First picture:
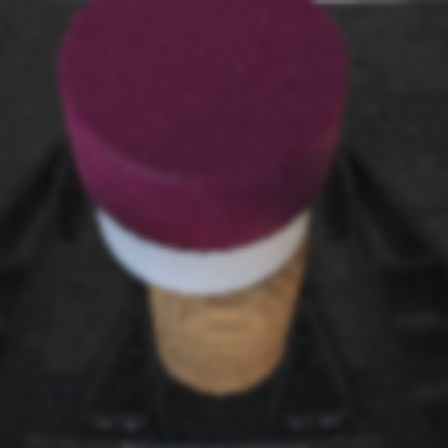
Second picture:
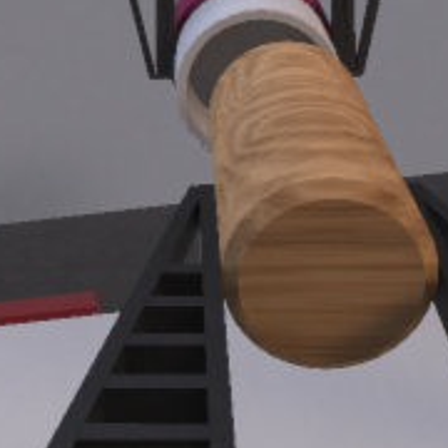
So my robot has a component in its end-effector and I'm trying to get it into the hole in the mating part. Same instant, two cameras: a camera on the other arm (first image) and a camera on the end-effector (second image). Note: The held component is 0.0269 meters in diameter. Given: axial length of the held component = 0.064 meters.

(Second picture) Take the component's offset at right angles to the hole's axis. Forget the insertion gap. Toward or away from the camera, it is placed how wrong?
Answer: Too far away from the camera
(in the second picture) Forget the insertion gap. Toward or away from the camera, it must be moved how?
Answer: Toward the camera
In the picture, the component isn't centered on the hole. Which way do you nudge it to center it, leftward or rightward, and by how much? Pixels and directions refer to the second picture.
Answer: Leftward, 3.5 mm
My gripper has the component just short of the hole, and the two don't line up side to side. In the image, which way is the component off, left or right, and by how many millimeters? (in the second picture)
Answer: Right, 3.5 mm
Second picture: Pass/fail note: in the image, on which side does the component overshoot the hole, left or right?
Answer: Right
